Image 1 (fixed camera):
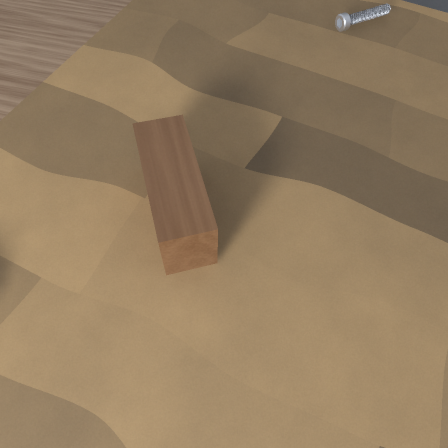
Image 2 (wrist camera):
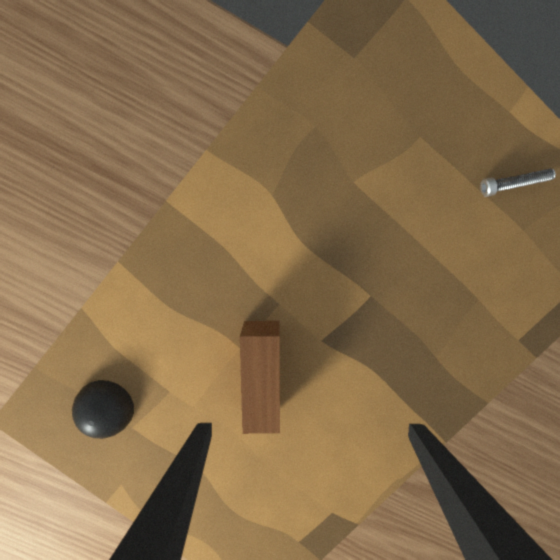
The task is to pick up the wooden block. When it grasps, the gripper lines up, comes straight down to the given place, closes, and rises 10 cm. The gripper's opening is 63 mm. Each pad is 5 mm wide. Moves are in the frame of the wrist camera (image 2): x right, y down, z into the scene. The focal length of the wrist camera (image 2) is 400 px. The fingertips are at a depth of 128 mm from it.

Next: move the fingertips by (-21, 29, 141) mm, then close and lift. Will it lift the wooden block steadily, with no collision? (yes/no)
no
